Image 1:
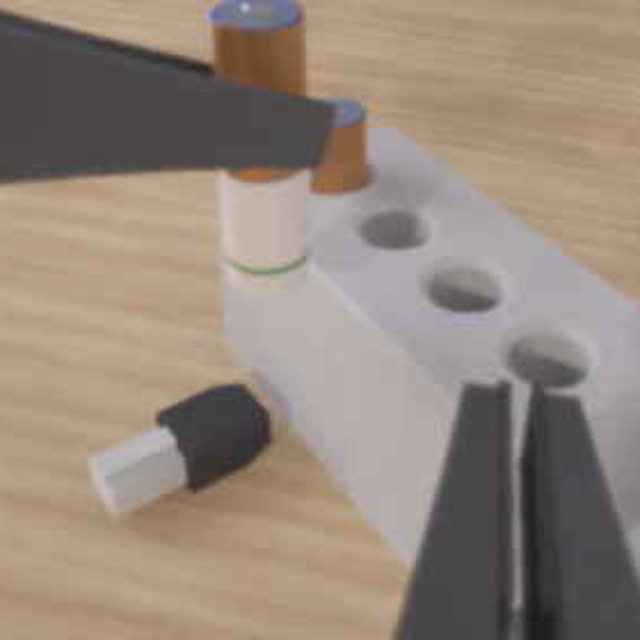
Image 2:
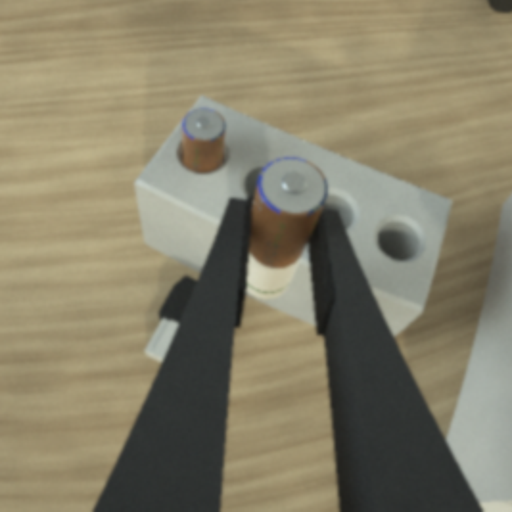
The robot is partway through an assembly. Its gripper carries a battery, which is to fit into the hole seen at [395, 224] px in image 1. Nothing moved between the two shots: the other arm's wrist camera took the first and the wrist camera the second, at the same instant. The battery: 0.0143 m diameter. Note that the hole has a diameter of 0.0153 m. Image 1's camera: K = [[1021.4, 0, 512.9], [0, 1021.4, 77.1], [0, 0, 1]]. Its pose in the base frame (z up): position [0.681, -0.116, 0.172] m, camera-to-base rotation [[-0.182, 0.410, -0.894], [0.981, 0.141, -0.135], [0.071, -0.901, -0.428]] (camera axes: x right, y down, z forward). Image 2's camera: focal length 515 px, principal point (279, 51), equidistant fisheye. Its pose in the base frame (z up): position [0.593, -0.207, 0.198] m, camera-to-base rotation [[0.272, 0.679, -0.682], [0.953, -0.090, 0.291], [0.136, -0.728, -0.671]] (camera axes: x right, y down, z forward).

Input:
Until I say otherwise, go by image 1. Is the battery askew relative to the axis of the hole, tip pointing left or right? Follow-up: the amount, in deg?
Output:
0 deg
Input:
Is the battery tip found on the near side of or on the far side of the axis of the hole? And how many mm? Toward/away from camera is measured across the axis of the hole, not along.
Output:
near side, 31.7 mm
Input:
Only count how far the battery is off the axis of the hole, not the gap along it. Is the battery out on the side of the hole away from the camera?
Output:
No
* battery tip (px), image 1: (270, 273)
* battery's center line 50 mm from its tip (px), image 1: (258, 10)
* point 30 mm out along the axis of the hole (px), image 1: (398, 98)
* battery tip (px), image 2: (265, 275)
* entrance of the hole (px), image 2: (266, 182)
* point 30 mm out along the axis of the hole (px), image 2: (278, 127)
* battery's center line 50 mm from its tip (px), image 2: (293, 184)
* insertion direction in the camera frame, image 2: [-0.14, 0.73, 0.67]
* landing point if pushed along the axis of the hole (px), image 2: (260, 290)
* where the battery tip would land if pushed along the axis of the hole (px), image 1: (272, 326)
